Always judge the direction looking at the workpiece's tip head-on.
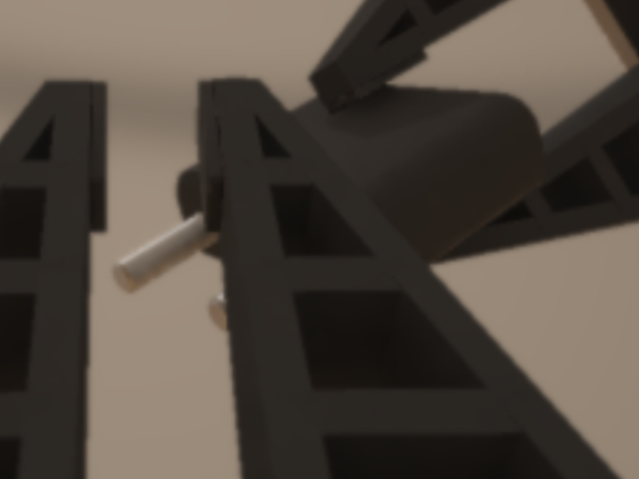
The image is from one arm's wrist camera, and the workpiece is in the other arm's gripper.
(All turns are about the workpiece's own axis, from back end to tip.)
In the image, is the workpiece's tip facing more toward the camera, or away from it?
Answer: Toward

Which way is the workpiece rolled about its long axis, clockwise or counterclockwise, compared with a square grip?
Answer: Clockwise
